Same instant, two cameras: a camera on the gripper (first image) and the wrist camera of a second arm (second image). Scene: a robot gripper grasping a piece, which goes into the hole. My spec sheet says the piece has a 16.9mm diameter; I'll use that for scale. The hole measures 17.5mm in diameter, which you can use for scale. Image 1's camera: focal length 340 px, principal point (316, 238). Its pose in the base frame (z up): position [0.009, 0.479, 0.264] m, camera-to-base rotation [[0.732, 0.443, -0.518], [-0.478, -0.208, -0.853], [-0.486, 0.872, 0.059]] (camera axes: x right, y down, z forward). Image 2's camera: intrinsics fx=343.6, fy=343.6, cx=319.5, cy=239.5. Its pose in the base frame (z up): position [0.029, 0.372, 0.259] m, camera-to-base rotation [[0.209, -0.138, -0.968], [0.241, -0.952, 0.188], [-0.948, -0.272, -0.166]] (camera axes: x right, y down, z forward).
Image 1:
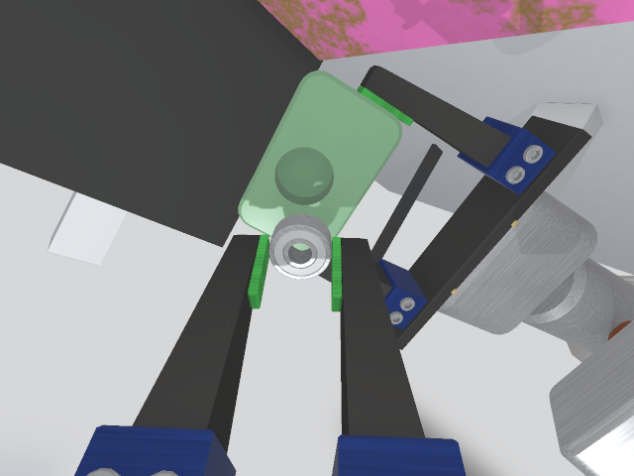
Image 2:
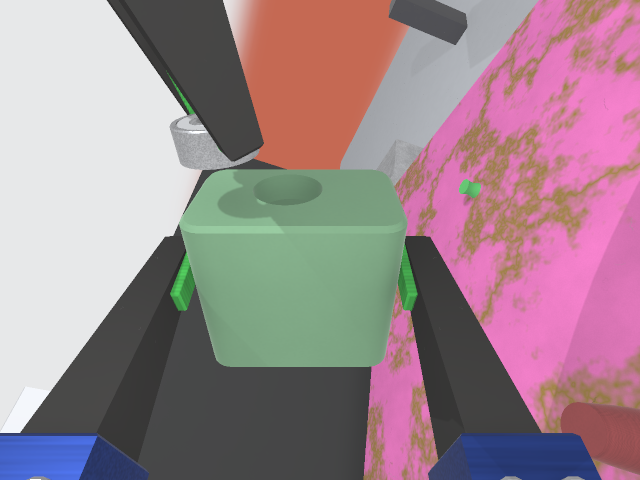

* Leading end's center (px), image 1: (301, 240)
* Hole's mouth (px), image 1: (304, 177)
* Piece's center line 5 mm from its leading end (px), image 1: (300, 249)
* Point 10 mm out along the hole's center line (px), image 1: (303, 187)
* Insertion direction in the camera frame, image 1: [0.00, -0.43, 0.90]
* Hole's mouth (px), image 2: (287, 188)
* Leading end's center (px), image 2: (220, 154)
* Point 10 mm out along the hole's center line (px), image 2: (285, 150)
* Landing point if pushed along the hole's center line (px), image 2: (228, 201)
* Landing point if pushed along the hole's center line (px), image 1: (303, 224)
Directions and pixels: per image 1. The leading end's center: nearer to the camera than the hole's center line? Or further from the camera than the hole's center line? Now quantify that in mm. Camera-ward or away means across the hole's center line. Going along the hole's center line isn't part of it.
15.2 mm further
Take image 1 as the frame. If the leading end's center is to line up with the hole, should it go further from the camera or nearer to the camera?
Nearer
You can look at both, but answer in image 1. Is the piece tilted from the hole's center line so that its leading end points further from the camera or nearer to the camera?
Nearer
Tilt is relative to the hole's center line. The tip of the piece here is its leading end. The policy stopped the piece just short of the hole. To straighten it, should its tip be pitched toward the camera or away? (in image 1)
Its tip should be pitched away from the camera.
